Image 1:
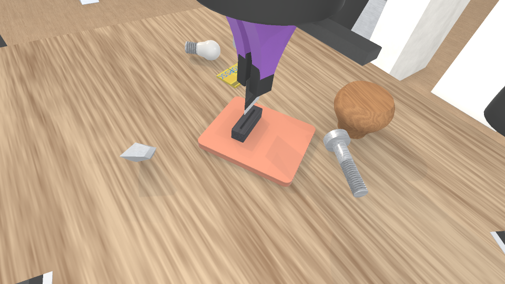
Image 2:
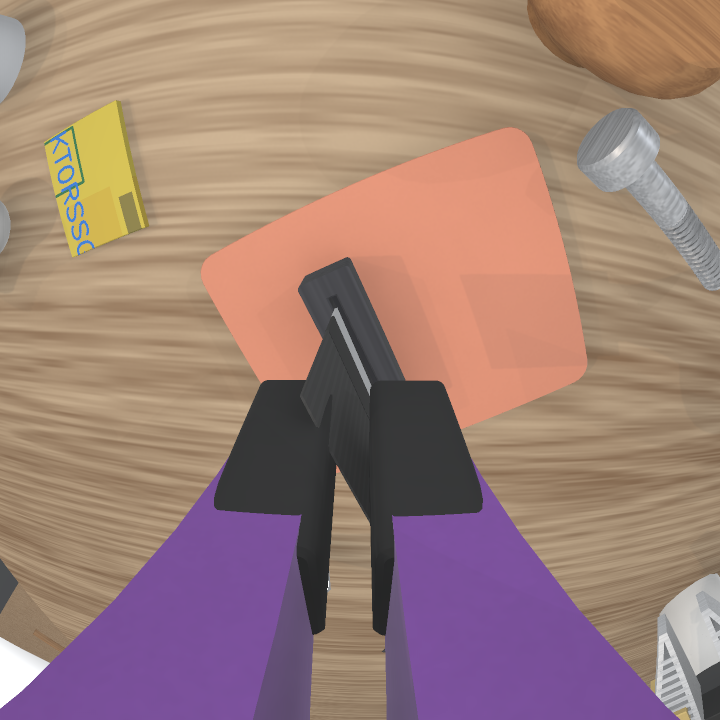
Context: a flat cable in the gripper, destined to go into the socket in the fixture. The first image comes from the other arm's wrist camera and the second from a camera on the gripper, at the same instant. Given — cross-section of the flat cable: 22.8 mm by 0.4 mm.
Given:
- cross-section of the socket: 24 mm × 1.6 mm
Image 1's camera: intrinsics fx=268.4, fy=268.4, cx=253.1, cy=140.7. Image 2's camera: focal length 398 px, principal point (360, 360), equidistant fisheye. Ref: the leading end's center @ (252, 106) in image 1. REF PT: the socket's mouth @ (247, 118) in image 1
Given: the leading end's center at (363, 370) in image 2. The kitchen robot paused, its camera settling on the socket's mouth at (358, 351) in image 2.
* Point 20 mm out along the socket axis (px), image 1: (250, 98)
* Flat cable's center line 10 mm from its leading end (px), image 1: (252, 94)
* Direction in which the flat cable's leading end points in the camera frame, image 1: [-0.07, 0.70, 0.71]
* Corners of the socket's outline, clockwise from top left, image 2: (328, 299), (336, 295), (386, 399), (378, 401)
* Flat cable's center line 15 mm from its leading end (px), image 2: (357, 420)
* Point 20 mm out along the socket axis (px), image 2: (358, 406)
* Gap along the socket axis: 12.2 mm
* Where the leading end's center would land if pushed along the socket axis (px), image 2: (362, 341)
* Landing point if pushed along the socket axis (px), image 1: (250, 118)

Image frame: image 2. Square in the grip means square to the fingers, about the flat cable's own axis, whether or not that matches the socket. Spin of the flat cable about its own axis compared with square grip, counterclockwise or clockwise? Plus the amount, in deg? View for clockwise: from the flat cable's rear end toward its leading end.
22.1° counterclockwise

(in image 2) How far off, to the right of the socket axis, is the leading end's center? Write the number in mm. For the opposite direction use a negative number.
+0.8

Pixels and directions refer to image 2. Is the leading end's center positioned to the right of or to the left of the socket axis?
Right

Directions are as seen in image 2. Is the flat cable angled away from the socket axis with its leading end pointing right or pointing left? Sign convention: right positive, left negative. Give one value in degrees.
+3.5

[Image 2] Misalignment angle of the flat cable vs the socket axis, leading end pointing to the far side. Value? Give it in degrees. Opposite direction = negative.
+1.0

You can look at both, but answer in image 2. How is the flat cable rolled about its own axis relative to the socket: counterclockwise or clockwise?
Clockwise

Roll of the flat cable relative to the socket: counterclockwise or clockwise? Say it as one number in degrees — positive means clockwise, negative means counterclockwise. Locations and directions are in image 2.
+2.0

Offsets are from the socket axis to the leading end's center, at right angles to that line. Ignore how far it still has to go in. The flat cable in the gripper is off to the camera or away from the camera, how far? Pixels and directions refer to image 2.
To the camera, 2.1 mm.

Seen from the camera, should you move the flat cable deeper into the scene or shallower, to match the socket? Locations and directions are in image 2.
Deeper

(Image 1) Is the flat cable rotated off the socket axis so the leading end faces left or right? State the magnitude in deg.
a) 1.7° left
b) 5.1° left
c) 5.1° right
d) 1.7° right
d
